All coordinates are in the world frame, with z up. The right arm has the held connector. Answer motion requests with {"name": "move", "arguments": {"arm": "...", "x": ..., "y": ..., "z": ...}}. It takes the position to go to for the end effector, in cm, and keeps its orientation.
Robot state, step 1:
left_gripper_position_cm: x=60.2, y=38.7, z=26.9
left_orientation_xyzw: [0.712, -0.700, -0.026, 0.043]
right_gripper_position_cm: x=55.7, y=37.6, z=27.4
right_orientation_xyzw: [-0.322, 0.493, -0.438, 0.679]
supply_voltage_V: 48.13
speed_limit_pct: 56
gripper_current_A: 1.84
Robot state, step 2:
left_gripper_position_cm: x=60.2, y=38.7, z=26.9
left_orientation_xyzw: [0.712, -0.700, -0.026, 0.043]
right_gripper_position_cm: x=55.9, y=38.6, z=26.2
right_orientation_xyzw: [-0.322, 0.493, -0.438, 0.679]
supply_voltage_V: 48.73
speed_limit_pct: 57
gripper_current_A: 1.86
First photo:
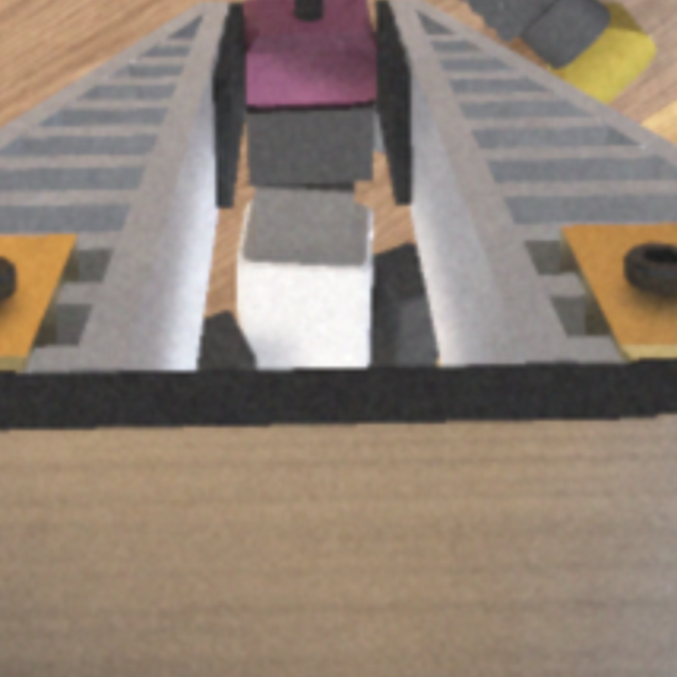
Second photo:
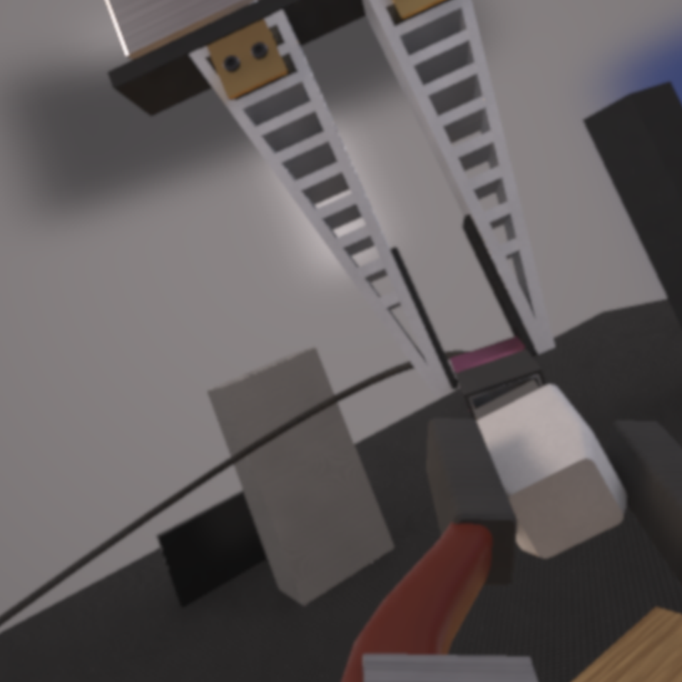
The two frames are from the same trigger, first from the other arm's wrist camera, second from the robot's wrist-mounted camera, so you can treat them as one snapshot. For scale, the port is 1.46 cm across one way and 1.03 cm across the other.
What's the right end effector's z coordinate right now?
26.2

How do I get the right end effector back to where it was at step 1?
{"name": "move", "arguments": {"arm": "right", "x": 55.7, "y": 37.6, "z": 27.4}}
